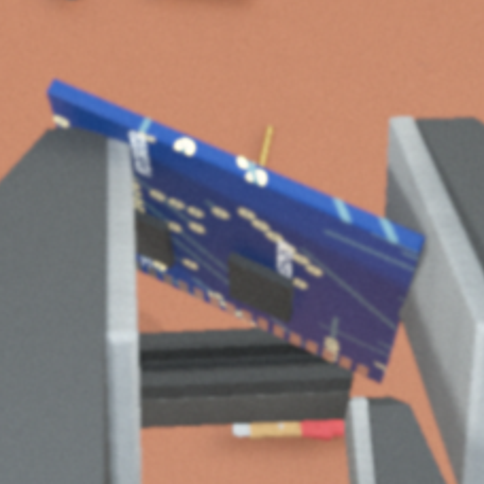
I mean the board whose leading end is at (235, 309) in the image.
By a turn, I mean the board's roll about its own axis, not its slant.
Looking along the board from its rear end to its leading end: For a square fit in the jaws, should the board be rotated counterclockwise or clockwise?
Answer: Counterclockwise
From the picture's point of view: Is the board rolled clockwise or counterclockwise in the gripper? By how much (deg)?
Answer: Clockwise, 28°
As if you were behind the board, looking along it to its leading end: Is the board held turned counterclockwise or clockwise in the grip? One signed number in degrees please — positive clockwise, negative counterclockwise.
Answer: 28
